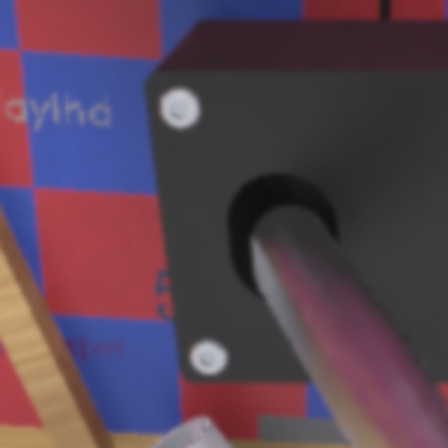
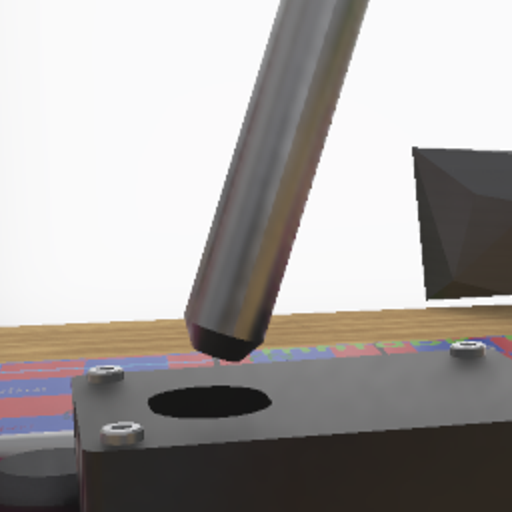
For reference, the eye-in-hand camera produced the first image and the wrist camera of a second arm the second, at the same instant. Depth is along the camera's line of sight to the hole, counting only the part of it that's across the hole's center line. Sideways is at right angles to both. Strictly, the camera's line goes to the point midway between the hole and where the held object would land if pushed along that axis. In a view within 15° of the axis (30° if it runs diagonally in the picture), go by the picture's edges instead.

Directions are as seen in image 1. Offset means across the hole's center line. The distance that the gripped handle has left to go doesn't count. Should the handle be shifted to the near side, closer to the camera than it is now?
No
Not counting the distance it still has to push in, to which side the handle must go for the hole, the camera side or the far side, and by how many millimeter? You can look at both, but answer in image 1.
To the far side, 1.6 mm.
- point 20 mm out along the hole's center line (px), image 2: (202, 267)
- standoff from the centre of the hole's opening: 6.9 mm
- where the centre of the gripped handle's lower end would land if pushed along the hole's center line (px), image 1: (291, 233)
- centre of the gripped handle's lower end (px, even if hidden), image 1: (285, 248)
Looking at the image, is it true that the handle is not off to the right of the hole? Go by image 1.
No
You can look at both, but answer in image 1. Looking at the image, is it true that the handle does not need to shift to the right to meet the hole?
Yes
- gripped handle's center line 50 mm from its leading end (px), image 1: (363, 365)
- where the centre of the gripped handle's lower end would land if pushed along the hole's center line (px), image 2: (217, 399)
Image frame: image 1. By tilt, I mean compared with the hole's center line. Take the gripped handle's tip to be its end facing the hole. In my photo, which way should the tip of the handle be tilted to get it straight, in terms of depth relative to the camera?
Toward the camera
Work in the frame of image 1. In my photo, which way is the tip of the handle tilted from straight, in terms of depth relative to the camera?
Away from the camera
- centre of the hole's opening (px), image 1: (283, 240)
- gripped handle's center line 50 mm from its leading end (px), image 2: (316, 26)
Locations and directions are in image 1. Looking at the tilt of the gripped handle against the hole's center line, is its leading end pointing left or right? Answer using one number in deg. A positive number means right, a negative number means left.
-17.4
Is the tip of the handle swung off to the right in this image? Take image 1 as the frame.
No.
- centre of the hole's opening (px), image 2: (208, 401)
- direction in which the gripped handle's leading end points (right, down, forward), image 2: [-0.30, 0.95, 0.09]
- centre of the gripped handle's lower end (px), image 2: (215, 353)
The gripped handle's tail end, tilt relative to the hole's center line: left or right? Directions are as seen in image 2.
right
